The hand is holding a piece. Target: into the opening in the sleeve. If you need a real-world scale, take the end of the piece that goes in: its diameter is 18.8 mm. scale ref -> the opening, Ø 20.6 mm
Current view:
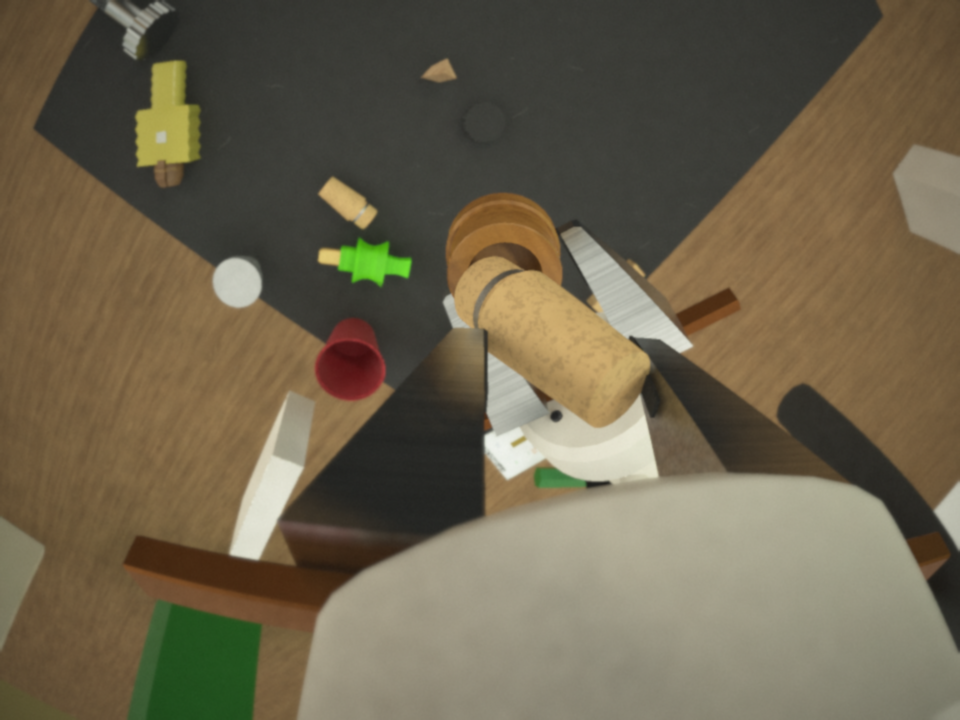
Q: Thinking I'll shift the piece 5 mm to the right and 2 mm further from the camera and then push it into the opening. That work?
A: No. Swing the piece's rear end 34 degrees to the left and 4 degrees nearer to the camera, pivoting on its tip. Then make that move, and guide it straight in.

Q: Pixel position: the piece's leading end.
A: (484, 290)

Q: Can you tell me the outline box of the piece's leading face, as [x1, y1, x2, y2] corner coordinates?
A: [454, 257, 513, 321]

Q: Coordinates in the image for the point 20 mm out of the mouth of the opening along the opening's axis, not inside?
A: (507, 314)

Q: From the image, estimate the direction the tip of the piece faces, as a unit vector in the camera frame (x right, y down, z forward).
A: [-0.56, -0.51, 0.66]

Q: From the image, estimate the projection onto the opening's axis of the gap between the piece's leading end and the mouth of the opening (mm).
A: 10 mm

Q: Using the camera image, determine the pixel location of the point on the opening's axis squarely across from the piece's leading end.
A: (506, 295)

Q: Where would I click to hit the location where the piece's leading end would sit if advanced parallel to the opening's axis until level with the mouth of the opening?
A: (484, 272)

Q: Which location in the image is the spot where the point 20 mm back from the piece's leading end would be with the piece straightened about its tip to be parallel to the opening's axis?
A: (484, 333)
